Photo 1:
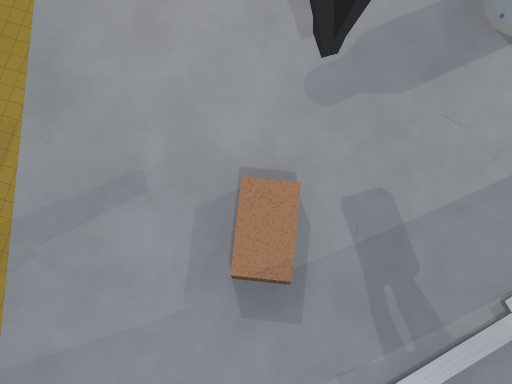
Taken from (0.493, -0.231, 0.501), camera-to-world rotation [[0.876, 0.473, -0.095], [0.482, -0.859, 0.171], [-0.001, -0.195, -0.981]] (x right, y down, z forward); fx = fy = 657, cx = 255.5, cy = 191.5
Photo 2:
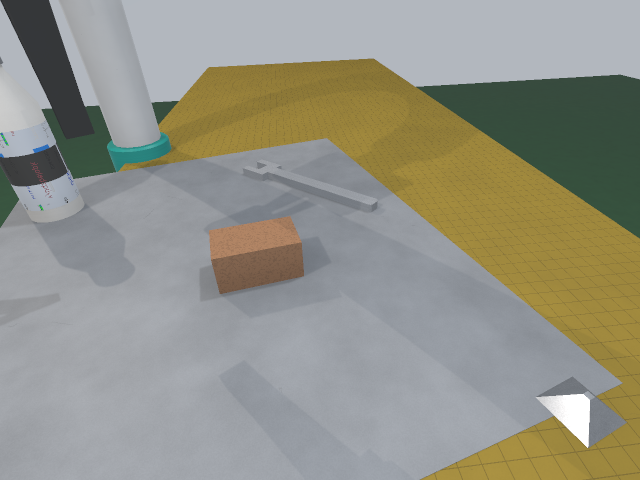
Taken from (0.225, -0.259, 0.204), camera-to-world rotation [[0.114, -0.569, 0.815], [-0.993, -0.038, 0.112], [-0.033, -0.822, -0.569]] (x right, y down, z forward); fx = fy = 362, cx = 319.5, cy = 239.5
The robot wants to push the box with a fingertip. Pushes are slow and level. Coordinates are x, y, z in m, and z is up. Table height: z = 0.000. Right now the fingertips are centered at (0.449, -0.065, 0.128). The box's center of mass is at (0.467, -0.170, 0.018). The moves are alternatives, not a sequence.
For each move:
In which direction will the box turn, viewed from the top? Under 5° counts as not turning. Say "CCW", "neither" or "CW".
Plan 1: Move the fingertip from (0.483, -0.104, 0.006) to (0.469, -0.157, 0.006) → CCW
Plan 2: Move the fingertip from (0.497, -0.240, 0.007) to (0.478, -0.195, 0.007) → neither
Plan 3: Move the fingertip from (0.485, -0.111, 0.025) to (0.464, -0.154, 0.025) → CCW
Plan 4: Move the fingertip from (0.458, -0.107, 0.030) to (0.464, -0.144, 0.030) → neither
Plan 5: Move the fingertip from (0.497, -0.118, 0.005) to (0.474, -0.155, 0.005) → CCW
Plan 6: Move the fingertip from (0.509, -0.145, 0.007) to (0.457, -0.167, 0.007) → CCW
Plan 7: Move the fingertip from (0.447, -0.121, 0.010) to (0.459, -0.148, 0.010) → neither
